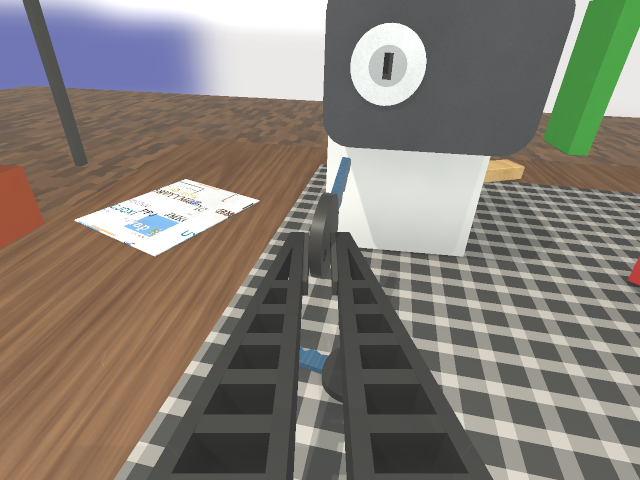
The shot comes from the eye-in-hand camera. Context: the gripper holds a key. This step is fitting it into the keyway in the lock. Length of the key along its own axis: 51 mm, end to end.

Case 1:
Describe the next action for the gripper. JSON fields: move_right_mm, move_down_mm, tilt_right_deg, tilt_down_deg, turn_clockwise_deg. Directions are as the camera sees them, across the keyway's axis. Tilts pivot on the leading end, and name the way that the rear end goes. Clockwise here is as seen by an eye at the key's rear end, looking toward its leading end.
{"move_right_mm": 13.2, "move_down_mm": -31.8, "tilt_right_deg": 7, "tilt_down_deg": -20, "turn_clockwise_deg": 1}

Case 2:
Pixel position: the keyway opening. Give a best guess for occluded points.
(387, 66)

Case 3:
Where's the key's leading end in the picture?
(347, 161)

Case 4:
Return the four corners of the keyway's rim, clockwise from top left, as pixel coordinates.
(384, 52), (393, 52), (390, 79), (381, 79)

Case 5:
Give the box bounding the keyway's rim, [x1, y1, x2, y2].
[381, 52, 393, 79]

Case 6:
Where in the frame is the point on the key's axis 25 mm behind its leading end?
(333, 206)

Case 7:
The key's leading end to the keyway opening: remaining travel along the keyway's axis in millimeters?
Unclear when looking along the axis: about 11 to 27 mm. A look from the side would help.

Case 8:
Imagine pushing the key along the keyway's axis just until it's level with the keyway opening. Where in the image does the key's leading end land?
(349, 148)
